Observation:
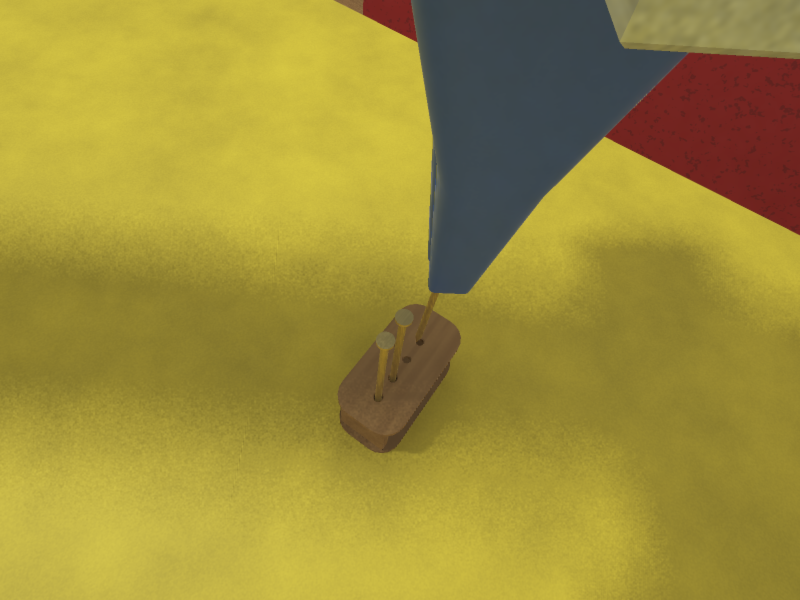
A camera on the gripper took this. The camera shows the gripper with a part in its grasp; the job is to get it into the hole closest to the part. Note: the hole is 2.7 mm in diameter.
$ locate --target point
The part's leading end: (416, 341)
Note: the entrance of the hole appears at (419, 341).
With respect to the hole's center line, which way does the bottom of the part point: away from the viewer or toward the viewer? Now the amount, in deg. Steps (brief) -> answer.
Bottom at (416, 341)
20 mm back along its center line: (428, 310)
If it were straight, that would be at (423, 313)
The difference has a component of 4.2 px away from the viewer
At about 2.77 px/mm, that's 4.2 / 2.77 = 1.5 mm
Its upper end leans asin(1.5 / 20) = 4° that way, so its bottom points toward the viewer
Answer: toward, 4°
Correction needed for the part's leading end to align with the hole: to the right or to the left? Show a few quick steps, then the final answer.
Bottom at (416, 341), hole at (419, 341)
Gap along the axis ≈ 2.4 mm
Pushed straight in, it lands at (415, 344)
Its miss has a component of 3.3 px to the left
Scale that way ≈ 2.85 px/mm
Offset = 3.3 / 2.85 = 1.2 mm
Answer: right
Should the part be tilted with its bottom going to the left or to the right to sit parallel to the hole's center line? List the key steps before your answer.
Bottom at (416, 341)
20 mm back along its center line: (428, 310)
If it were straight, that would be at (423, 313)
The difference has a component of 3.8 px to the right
At about 3.22 px/mm, that's 3.8 / 3.22 = 1.2 mm
Its upper end leans asin(1.2 / 20) = 3° that way, so its bottom points to the left
Answer: right
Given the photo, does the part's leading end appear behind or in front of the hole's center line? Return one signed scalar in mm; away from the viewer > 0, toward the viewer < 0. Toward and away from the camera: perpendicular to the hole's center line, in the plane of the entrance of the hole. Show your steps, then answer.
Bottom at (416, 341), hole at (419, 341)
Gap along the axis ≈ 2.4 mm
Pushed straight in, it lands at (415, 344)
Its miss has a component of 3.3 px toward the viewer
Scale that way ≈ 2.56 px/mm
Offset = 3.3 / 2.56 = 1.3 mm
Answer: -1.3
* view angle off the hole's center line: 27°
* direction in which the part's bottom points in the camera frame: [-0.16, 0.56, 0.81]
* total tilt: 6°
